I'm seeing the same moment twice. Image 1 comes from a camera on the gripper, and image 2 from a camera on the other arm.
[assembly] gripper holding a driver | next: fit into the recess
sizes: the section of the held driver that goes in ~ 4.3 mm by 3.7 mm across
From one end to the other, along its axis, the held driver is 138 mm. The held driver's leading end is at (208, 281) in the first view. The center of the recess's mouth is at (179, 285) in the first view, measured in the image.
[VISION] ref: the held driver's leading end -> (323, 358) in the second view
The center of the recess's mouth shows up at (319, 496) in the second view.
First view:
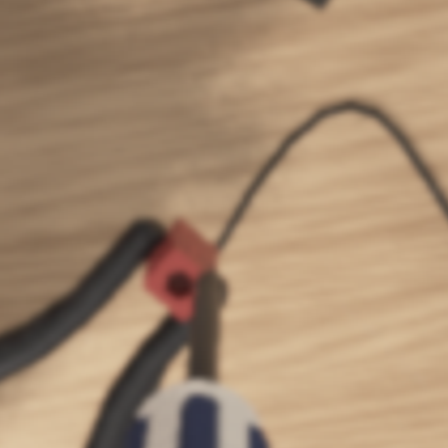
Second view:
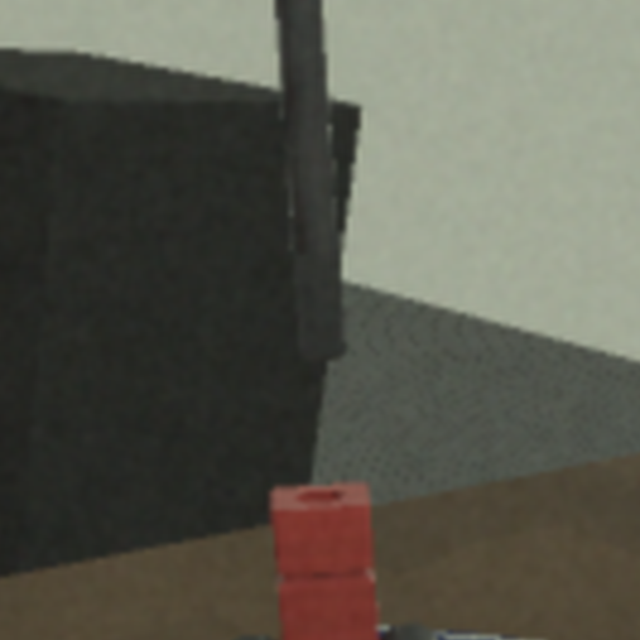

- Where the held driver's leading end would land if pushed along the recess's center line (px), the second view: (331, 480)
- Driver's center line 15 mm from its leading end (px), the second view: (311, 195)

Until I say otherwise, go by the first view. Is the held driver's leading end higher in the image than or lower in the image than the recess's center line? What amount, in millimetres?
Higher, 3.5 mm

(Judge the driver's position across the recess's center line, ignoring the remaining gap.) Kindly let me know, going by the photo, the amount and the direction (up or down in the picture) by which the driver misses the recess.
Up, 3.5 mm
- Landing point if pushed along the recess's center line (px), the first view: (210, 263)
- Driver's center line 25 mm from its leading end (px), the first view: (205, 327)
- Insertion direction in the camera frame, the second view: [0.09, 0.96, 0.27]
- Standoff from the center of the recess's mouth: 11.8 mm

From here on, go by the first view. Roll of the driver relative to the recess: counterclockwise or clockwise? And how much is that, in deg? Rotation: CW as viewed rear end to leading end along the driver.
Unclear from this view: somewhere between 9° clockwise and 27° counterclockwise. I'd look again from closer, or from another side.
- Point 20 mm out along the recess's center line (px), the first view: (174, 319)

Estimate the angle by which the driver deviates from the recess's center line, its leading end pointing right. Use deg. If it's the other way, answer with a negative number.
0

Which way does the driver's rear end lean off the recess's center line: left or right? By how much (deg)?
0°
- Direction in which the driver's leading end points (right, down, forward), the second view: [0.09, 0.96, 0.27]
